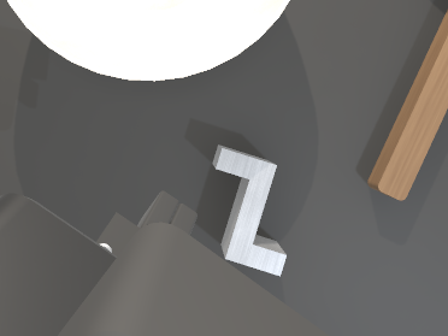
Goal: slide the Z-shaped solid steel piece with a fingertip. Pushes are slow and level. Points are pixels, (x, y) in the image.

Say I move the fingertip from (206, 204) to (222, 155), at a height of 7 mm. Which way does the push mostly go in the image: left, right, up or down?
up

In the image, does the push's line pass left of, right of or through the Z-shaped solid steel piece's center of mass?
Left of it

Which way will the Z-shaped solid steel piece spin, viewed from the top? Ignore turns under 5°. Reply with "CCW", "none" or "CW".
CW
